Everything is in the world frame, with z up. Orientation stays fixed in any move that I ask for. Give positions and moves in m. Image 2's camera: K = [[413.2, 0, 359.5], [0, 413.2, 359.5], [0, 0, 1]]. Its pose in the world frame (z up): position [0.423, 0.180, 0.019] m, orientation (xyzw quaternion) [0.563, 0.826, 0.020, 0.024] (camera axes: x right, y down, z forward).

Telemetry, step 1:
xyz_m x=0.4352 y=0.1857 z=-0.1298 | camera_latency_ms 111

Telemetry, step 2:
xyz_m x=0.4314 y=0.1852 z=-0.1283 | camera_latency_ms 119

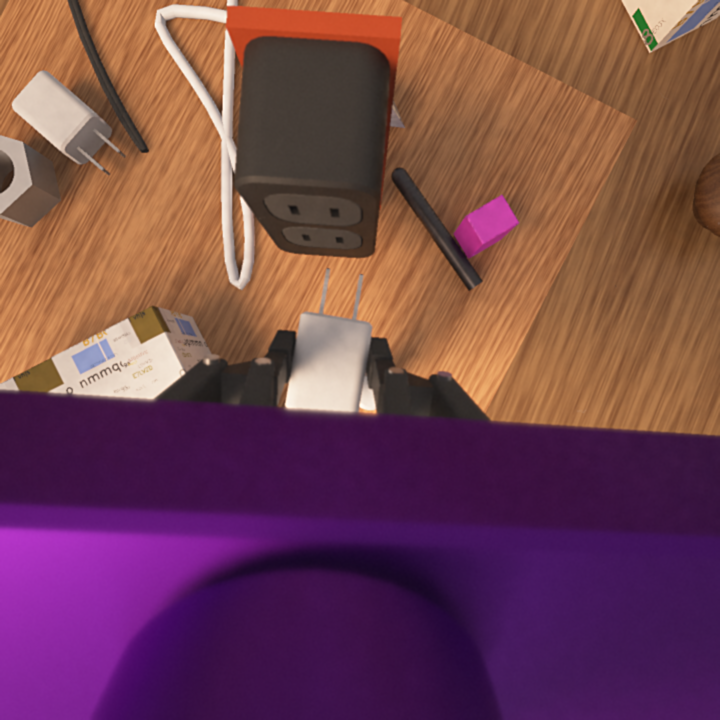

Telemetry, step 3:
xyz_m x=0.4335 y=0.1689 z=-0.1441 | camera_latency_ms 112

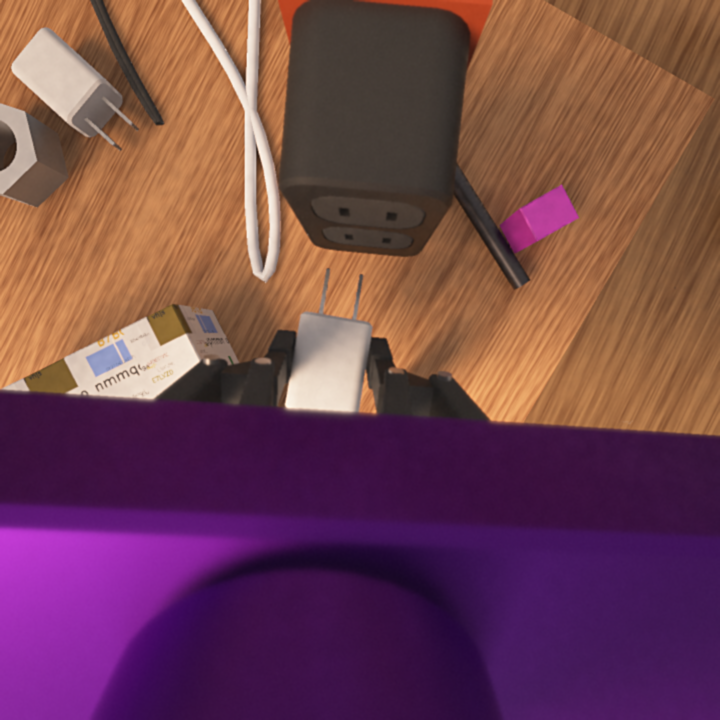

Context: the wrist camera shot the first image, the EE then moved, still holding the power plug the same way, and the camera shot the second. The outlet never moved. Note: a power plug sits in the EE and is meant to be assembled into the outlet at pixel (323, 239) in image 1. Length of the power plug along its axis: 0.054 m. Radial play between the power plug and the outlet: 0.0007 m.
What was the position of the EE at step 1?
x=0.4352 y=0.1857 z=-0.1298
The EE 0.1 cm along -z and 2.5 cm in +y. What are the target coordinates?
x=0.4335 y=0.1939 z=-0.1451
